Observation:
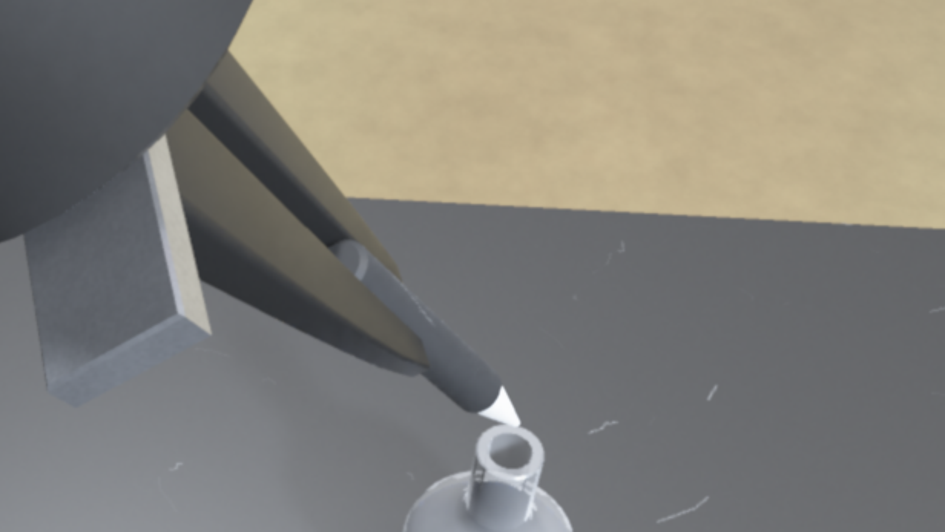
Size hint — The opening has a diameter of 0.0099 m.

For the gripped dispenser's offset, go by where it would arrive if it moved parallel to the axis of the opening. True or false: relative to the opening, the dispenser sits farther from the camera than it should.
True
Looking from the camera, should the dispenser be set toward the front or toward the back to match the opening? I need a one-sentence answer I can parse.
It should be set toward the front.
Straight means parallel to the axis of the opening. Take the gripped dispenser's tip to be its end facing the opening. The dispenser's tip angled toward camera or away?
away
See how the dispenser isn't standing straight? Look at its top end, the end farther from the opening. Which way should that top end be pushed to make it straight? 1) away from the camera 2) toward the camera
1
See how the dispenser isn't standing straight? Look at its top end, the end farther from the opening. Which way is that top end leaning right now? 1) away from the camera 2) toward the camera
2
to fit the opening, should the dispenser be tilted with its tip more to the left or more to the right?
left
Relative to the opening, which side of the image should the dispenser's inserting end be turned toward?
Left
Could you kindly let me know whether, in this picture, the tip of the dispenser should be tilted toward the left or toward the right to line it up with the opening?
The tip should be tilted toward the left.
